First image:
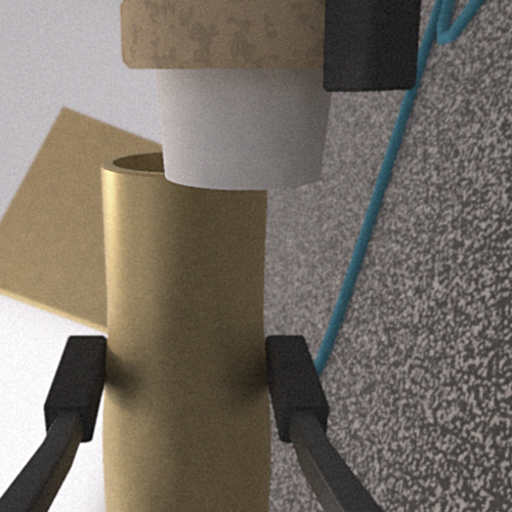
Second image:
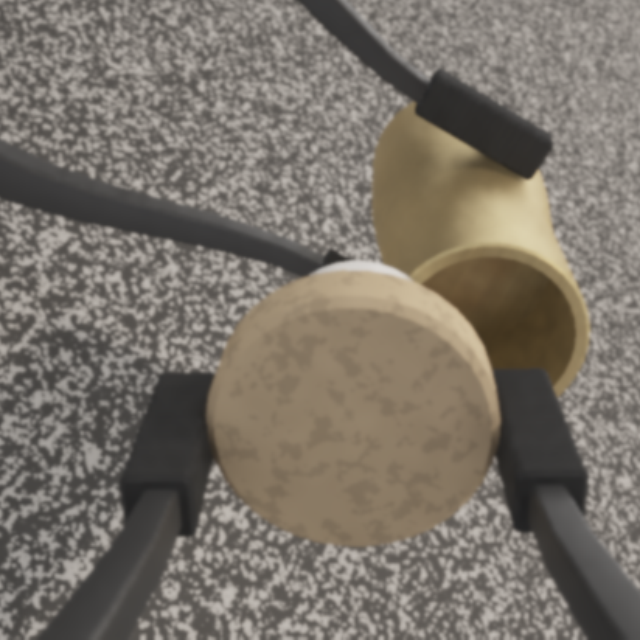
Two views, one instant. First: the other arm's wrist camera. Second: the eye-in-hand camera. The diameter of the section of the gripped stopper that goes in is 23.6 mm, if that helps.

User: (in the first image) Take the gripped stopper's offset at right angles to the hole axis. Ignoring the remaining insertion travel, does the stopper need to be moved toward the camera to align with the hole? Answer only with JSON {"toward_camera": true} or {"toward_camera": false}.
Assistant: {"toward_camera": false}
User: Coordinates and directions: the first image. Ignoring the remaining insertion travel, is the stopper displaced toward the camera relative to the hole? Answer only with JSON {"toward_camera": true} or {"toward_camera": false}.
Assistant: {"toward_camera": true}
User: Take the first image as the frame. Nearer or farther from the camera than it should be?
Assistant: nearer
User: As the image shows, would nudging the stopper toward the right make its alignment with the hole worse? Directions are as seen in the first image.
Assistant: Yes
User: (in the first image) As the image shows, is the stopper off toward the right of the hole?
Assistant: Yes
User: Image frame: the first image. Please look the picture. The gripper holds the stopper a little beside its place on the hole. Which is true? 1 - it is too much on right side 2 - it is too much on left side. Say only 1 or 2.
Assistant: 1
